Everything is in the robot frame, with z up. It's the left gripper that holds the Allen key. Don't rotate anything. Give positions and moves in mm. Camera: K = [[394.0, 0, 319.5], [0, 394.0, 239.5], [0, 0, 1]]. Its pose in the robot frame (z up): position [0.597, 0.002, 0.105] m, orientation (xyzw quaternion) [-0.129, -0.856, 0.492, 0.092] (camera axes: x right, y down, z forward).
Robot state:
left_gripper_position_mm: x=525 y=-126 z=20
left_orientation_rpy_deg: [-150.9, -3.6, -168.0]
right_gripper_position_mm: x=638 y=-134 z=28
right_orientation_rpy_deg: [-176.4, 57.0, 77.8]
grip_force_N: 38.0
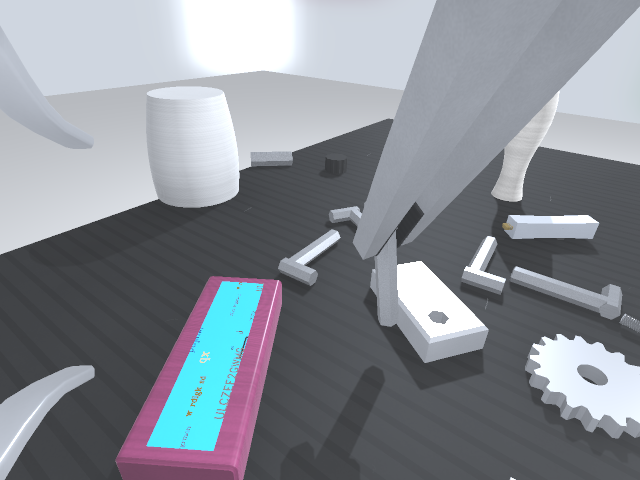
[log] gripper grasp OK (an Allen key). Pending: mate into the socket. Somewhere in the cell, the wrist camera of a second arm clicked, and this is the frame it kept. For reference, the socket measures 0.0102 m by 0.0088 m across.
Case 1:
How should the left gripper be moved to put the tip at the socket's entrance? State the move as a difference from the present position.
x=-25 y=3 z=-1
